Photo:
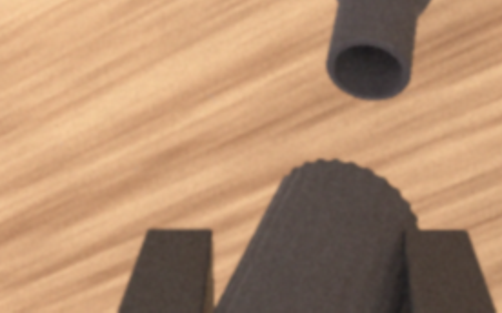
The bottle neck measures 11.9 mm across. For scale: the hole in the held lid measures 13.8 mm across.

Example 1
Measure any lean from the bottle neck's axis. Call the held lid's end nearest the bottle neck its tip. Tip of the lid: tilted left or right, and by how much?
Right by 10°

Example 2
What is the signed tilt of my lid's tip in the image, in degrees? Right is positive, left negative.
10°

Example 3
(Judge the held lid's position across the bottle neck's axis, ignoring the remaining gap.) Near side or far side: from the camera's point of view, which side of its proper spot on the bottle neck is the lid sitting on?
Near side

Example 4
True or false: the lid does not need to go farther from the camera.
False

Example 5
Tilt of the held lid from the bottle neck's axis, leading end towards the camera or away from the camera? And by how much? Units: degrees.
8° away

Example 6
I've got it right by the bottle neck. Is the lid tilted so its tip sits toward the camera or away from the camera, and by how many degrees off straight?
Tip away from the camera, 8°
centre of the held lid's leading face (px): (346, 222)
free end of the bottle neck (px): (368, 71)
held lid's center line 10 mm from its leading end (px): (319, 286)
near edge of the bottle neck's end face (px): (373, 39)
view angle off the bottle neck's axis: 46°
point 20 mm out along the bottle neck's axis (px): (348, 191)

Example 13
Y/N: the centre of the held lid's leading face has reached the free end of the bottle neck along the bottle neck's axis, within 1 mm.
no
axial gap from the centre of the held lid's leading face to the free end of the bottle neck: 25.1 mm
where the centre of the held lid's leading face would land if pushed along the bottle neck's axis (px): (371, 66)
